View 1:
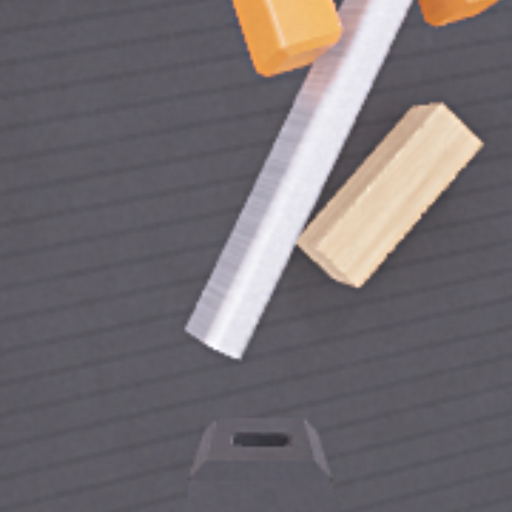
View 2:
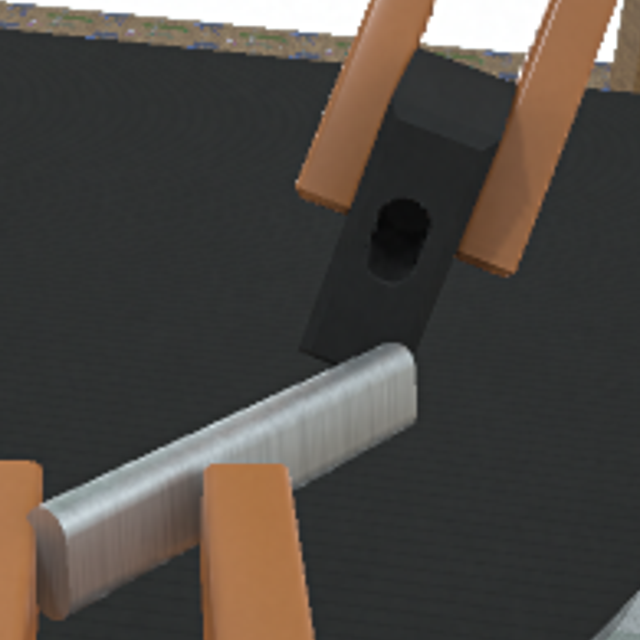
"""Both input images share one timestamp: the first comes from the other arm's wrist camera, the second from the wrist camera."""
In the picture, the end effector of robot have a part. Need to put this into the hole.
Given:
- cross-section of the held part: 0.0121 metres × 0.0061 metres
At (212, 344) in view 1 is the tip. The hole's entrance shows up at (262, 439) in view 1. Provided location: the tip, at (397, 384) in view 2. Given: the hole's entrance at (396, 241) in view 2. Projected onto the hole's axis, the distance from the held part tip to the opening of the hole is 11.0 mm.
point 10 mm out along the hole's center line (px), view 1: (262, 359)
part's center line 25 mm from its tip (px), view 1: (290, 182)
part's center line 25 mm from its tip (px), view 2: (287, 440)
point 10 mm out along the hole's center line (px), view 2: (385, 271)
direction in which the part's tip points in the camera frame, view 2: [0.66, -0.11, 0.74]
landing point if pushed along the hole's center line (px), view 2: (409, 348)
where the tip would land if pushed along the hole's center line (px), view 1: (211, 423)

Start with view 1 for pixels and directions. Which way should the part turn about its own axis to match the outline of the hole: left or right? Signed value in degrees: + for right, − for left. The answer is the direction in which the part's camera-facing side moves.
-26

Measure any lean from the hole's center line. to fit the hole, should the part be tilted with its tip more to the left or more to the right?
right

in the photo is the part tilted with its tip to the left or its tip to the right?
left

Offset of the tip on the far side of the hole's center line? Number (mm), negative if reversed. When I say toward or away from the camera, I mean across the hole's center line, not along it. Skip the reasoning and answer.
15.2

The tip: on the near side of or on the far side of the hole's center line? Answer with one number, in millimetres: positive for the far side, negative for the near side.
15.2

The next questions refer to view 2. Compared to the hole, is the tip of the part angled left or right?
Right.

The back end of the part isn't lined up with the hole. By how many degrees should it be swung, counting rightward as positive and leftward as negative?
+25°

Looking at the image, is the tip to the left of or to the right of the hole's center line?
right
